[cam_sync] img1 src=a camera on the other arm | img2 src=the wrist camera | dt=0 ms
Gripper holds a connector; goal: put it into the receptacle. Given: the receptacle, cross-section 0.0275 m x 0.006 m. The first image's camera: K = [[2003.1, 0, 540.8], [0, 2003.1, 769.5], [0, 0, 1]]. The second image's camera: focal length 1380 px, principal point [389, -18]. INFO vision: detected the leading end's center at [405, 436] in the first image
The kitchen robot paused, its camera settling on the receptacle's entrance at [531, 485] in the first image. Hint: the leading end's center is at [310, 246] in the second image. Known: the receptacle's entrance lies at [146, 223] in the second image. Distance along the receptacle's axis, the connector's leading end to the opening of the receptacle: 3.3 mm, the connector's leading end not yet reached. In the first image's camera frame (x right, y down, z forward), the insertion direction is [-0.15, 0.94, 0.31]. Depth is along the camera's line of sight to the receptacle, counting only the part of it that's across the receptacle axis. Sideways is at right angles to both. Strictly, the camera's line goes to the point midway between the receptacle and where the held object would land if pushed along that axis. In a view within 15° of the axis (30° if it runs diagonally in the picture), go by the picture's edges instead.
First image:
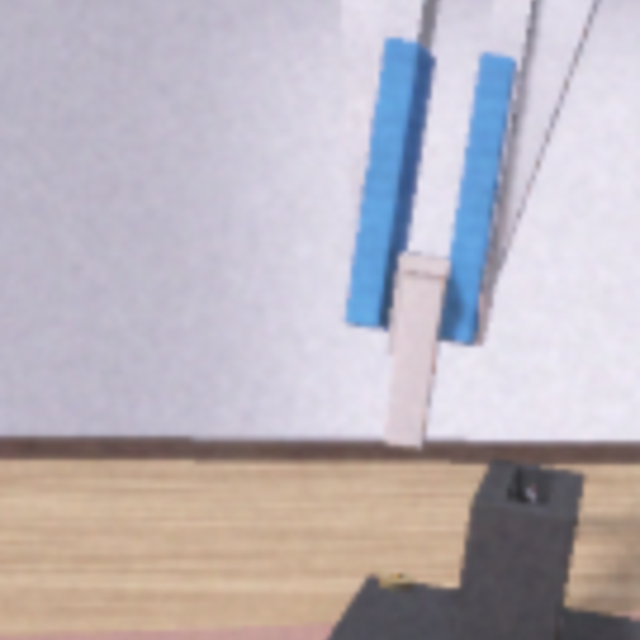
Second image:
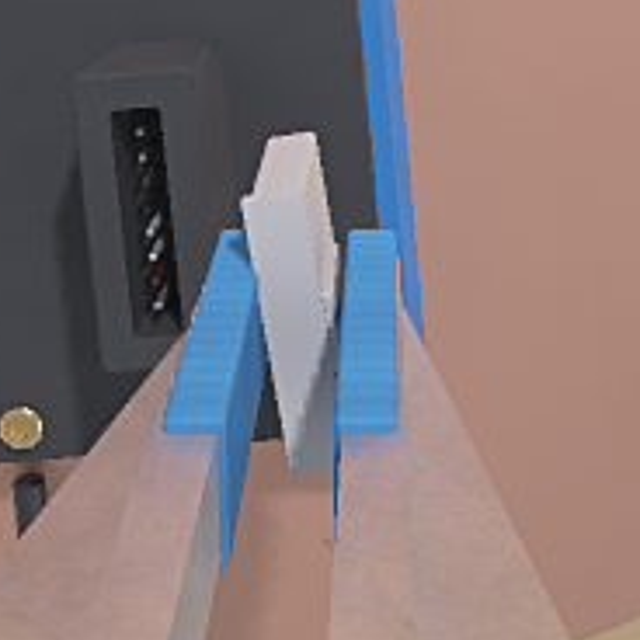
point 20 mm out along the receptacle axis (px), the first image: [553, 345]
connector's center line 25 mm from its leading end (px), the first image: [430, 260]
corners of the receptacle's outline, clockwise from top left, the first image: [517, 466], [556, 472], [547, 506], [504, 498]
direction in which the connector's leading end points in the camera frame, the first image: [-0.16, 0.95, 0.26]
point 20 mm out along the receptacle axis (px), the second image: [112, 276]
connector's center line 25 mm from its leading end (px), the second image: [297, 335]
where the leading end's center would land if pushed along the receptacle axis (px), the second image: [312, 238]
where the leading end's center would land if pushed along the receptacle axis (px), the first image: [402, 459]
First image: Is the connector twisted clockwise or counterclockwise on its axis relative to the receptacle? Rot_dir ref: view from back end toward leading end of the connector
counterclockwise
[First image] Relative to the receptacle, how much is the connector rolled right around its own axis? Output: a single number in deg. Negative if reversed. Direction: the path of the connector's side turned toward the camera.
4
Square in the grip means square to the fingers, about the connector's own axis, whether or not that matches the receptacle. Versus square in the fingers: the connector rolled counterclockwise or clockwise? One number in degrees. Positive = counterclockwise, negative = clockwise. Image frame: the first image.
9
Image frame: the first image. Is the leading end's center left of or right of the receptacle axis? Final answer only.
left
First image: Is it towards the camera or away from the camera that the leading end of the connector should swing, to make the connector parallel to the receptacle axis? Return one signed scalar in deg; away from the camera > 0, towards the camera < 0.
3
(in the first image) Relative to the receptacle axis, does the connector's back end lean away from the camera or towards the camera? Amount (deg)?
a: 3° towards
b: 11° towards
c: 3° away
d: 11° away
c
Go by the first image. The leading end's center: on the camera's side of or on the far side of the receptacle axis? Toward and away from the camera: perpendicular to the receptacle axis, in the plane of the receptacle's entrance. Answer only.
far side
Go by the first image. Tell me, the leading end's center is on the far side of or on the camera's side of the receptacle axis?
far side
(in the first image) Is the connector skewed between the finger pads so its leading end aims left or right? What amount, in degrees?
0°
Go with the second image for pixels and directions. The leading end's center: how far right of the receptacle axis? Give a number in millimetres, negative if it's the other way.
19
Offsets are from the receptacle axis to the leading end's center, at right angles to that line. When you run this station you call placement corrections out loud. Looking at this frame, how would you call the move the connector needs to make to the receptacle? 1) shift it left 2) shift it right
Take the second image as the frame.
1
